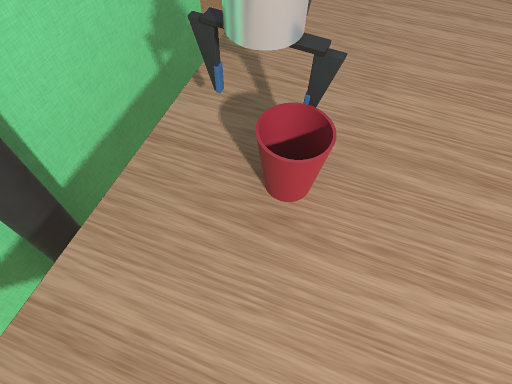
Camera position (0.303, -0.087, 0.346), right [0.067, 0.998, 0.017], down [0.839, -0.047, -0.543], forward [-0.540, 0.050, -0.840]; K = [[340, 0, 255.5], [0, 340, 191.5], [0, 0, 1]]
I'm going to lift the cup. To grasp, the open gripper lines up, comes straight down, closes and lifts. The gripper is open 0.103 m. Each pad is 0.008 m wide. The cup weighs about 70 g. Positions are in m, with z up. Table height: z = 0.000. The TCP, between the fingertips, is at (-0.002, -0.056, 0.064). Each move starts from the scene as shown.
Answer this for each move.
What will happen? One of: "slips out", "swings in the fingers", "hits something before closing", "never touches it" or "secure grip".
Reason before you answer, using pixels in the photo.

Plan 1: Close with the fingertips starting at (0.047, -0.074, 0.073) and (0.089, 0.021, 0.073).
Open fingertips: (248, 129) and (341, 156)
Their height above the table: 0.073 m
Way in: clear.
The fingers overlap it by 0.018 m from their tips.
Width at the pads: 0.080 m
Once gripped, the pads press on it head-on.
Weight: about 70 g
Center of mass: (290, 160), 0.001 m horizontally from the middle of where it's gripped
The pads can hold that.
Answer: secure grip

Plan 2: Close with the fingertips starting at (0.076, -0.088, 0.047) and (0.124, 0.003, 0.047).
Open fingertips: (236, 166) and (326, 199)
Their height above the table: 0.047 m
Way in: clear.
The fingers overlap it by 0.044 m from their tips.
They meet a corner or a slope.
That's too steep for friction to hold.
Answer: slips out

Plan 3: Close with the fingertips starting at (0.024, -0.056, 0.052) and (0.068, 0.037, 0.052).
Open fingertips: (262, 126) and (348, 152)
Their height above the table: 0.052 m
Way in: clear.
The fingers overlap it by 0.040 m from their tips.
They meet a corner or a slope.
That's too steep for friction to hold.
Answer: slips out

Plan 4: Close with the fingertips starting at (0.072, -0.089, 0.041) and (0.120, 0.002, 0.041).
Open fingertips: (235, 166) and (323, 199)
Their height above the table: 0.041 m
Way in: clear.
The fingers overlap it by 0.051 m from their tips.
They meet a corner or a slope.
That's too steep for friction to hold.
Answer: slips out

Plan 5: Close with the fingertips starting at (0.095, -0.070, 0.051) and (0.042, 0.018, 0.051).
Open fingertips: (254, 177) and (327, 136)
Their height above the table: 0.051 m
Way in: clear.
The fingers overlap it by 0.040 m from their tips.
Width at the pads: 0.080 m
Once gripped, the pads press on it about 10° from head-on.
Weight: about 70 g
Center of mass: (290, 160), 0.002 m horizontally from the middle of where it's gripped
The pads can hold that.
Answer: secure grip
